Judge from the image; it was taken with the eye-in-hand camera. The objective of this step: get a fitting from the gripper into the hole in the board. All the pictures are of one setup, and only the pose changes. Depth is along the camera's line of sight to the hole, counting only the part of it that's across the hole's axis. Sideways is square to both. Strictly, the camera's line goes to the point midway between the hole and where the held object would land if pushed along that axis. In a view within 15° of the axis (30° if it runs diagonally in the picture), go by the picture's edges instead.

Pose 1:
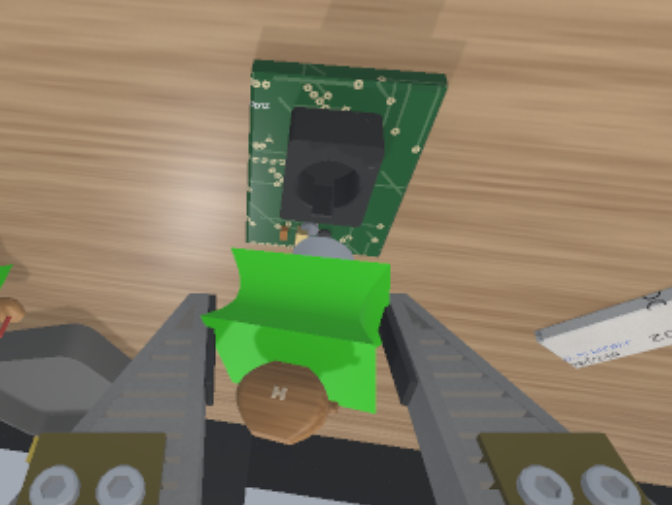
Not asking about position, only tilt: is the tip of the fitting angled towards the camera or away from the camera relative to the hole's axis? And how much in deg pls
2° away

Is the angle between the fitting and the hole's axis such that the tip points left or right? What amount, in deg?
11° right

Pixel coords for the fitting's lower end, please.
(323, 257)

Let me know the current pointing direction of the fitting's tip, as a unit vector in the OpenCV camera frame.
[0.33, -0.76, 0.56]

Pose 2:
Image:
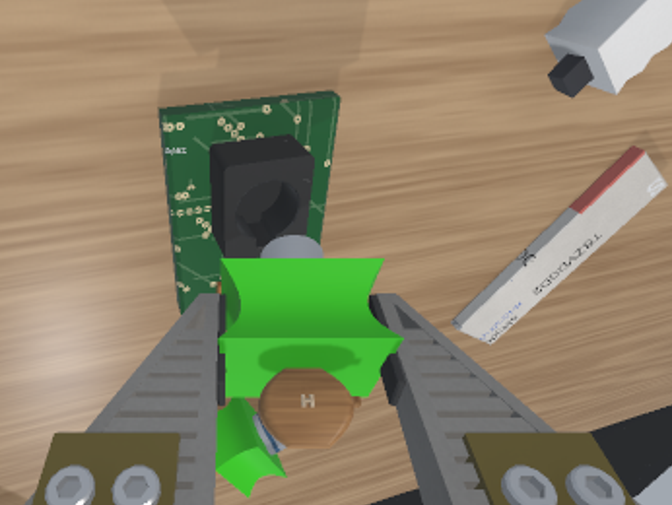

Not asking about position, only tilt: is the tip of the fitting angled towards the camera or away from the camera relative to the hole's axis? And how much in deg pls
5° towards

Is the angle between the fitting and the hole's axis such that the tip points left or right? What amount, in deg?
22° right

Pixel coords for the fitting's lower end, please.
(291, 254)

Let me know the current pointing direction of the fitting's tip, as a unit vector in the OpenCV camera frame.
[0.00, -0.81, 0.59]

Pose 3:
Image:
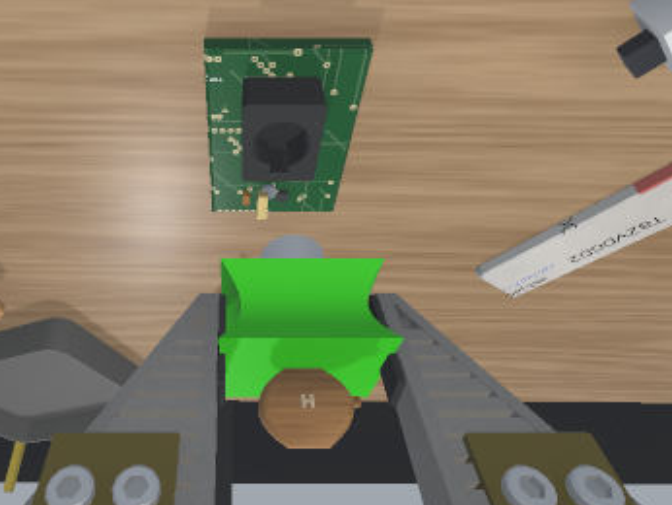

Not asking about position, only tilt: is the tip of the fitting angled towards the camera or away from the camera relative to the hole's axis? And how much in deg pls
0°

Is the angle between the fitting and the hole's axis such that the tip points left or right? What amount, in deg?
0°

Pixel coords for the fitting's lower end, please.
(291, 254)

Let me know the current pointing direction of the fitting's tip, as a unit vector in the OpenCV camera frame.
[0.00, -0.81, 0.59]

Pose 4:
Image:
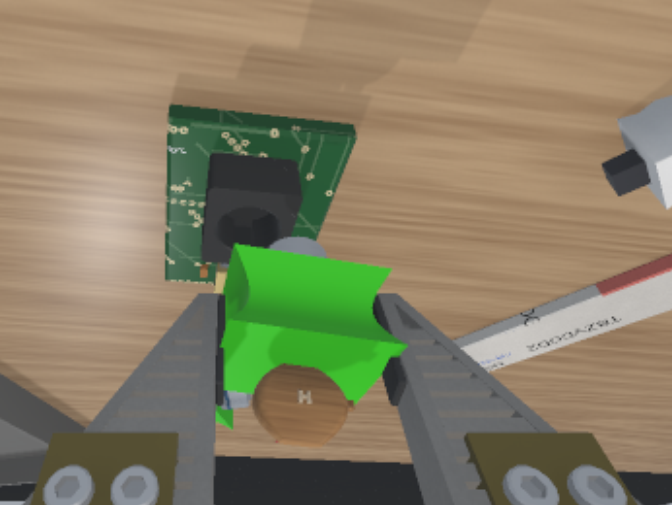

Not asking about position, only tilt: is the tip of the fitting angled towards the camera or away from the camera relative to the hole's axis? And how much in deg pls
2° away

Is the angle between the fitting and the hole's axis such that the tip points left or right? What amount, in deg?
4° right

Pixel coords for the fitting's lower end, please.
(295, 256)

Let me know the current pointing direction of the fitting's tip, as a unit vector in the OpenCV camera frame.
[0.06, -0.77, 0.63]
